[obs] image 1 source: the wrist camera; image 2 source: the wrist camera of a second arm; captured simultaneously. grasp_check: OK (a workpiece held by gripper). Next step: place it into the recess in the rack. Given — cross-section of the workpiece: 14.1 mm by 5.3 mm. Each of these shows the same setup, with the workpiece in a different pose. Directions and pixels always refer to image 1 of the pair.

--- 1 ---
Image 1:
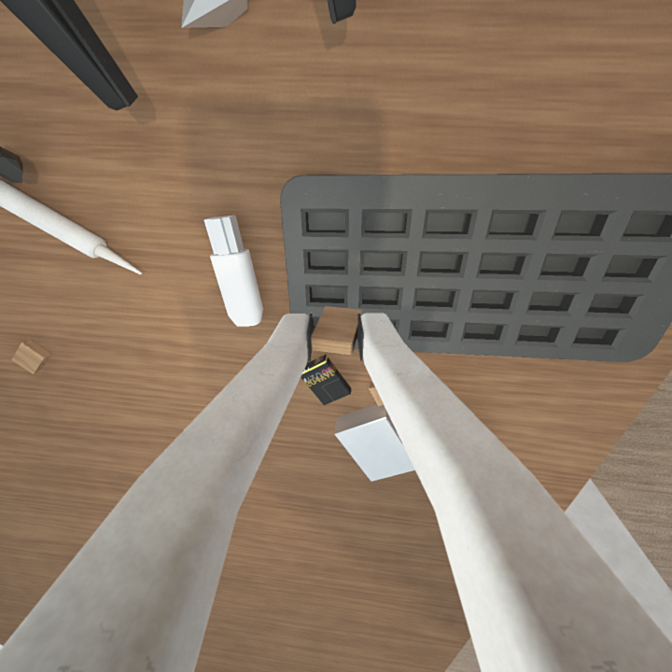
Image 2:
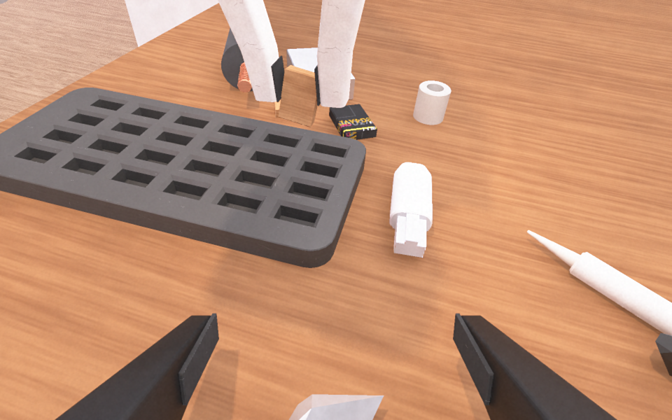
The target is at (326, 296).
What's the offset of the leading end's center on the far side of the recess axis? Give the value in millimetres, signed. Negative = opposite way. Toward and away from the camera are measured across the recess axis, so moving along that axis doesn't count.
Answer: -5

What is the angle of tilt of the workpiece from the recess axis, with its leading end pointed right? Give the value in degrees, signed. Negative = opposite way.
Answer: +5
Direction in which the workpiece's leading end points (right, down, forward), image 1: [0.22, -0.61, 0.76]
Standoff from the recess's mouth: 24 mm

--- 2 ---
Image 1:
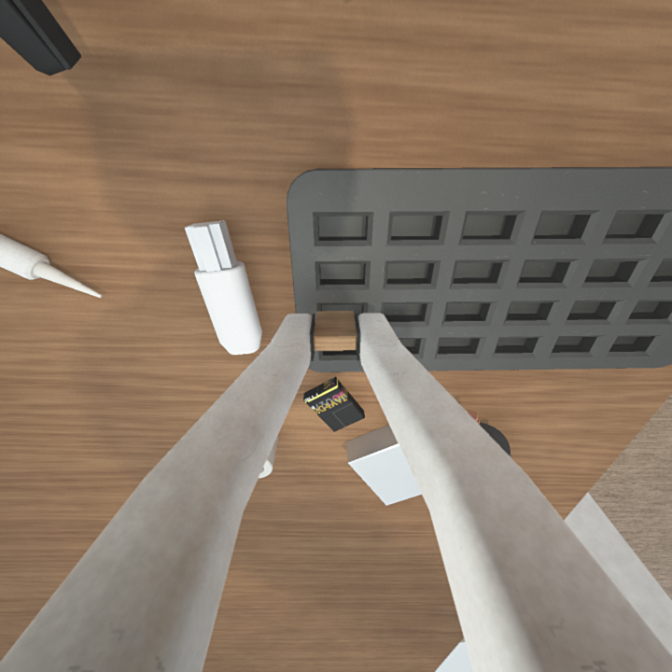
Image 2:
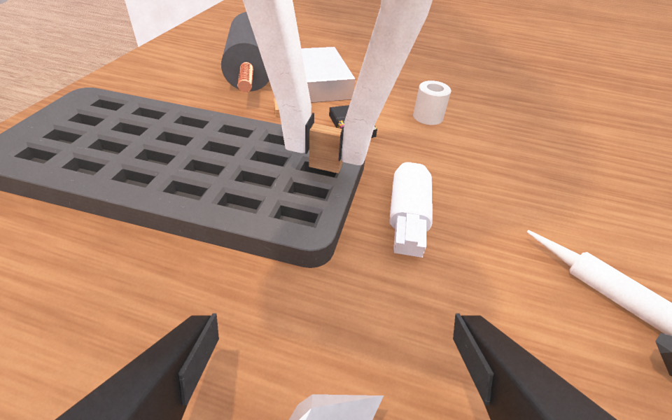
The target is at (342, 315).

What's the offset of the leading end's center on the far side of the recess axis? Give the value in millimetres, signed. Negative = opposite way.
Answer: 0

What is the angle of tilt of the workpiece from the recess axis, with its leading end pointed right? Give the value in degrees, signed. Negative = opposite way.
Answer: 0
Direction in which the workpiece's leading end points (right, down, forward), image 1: [-0.01, -0.49, 0.87]
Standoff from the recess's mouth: 0 mm

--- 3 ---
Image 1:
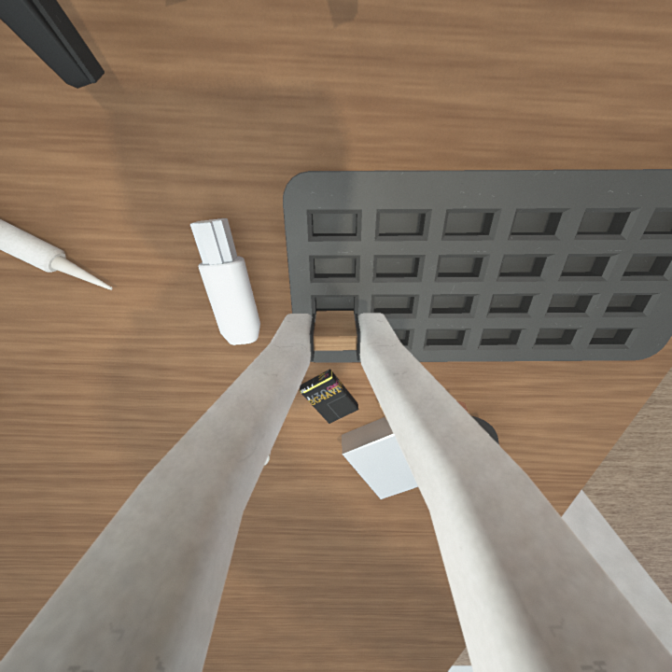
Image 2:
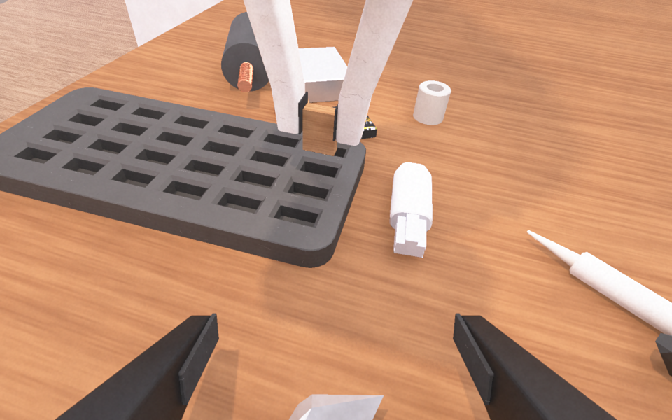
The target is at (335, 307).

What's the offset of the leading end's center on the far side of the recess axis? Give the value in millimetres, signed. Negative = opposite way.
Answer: 0

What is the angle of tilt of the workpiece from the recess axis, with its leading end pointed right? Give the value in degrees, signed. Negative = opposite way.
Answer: 0
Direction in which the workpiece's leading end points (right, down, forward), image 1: [-0.01, -0.49, 0.87]
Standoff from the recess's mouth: 9 mm
